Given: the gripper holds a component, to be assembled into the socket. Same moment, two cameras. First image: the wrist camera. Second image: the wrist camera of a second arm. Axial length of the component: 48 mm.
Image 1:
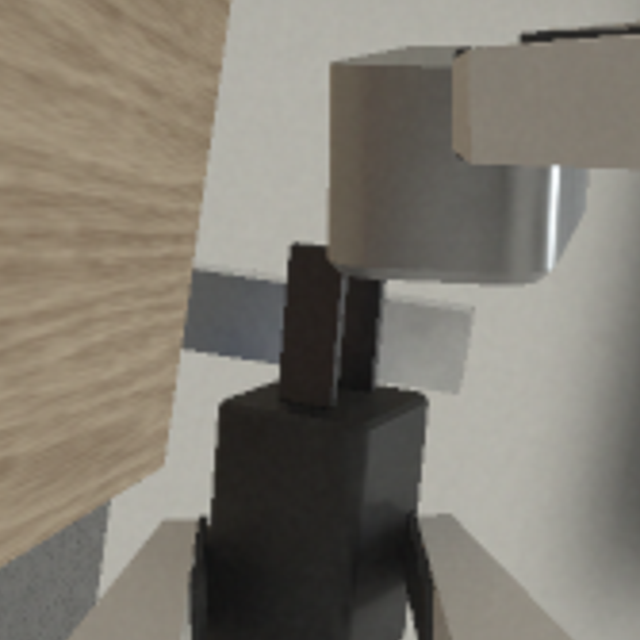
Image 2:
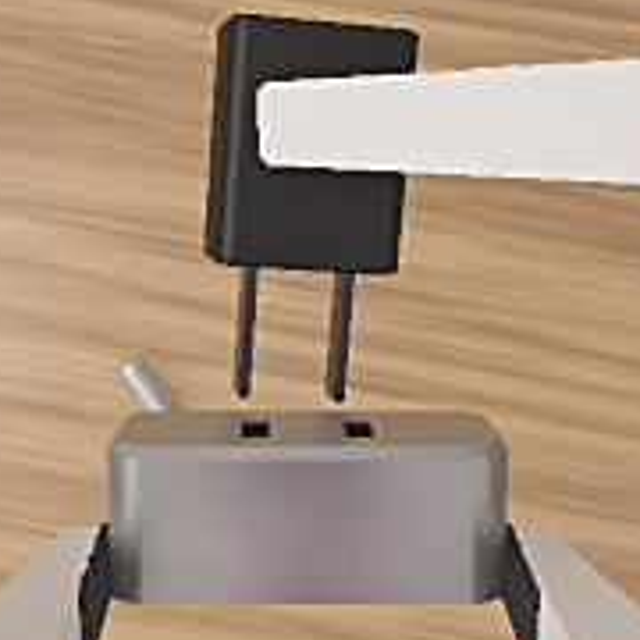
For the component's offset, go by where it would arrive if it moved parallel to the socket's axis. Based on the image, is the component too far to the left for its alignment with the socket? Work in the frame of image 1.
Yes

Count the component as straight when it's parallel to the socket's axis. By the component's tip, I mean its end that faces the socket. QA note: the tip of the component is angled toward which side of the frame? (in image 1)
Right

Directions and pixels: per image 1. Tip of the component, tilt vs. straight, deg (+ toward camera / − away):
-3.7°

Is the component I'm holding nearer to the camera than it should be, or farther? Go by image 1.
It's farther than it should be.

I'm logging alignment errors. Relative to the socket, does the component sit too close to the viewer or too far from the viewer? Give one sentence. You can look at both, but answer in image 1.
It sits too far from the viewer.

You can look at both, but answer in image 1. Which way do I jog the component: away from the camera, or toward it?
toward
